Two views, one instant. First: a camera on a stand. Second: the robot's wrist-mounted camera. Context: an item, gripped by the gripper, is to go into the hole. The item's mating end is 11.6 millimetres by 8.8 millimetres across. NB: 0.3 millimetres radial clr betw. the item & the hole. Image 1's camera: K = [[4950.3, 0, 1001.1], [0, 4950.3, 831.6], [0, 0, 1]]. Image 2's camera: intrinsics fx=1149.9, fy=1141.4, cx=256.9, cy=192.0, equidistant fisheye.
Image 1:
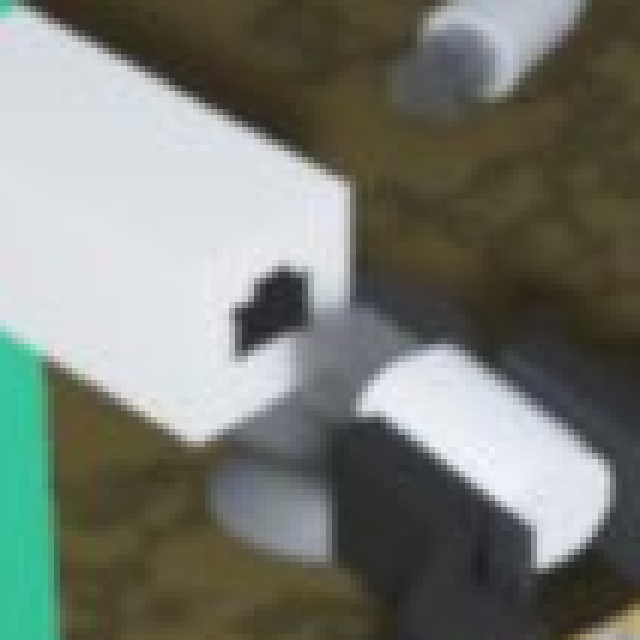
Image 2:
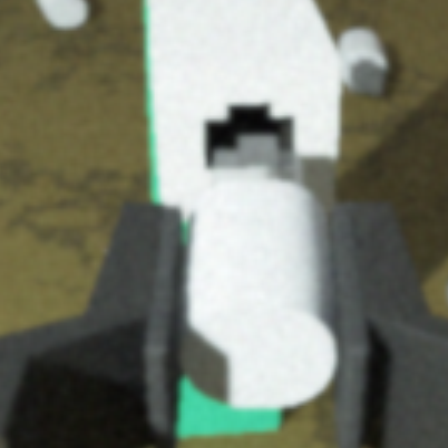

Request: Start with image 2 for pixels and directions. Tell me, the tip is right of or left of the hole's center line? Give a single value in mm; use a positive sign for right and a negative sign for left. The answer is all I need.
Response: 0
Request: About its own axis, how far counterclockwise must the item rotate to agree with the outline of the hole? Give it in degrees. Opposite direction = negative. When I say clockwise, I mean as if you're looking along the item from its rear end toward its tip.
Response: 0
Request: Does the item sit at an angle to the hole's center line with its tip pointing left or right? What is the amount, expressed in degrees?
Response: 7° right
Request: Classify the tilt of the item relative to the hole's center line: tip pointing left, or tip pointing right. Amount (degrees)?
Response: 7° right
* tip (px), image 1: (326, 344)
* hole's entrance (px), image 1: (271, 314)
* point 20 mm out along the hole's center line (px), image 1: (394, 384)
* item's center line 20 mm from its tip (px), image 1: (437, 426)
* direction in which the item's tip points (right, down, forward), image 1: [-0.70, -0.52, 0.49]
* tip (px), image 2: (257, 171)
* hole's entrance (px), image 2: (249, 142)
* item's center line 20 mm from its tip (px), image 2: (257, 251)
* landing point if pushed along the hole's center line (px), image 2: (250, 142)
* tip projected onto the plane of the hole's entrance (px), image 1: (272, 313)
